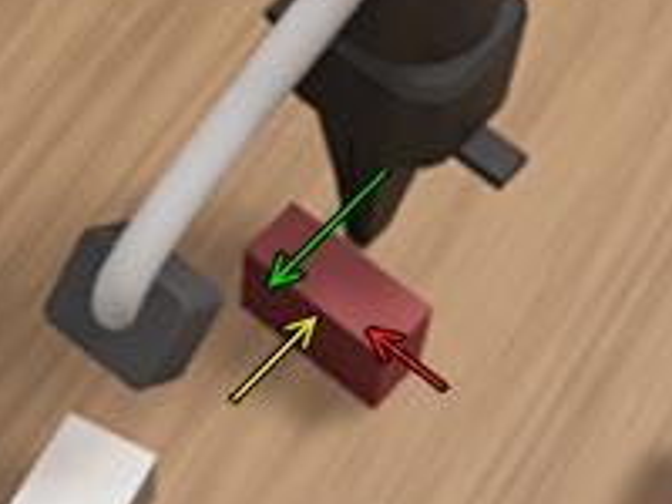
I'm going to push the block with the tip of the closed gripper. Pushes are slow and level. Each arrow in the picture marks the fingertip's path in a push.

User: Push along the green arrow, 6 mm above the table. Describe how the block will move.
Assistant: It slides, and turns counterclockwise by about 35° (seen from above).
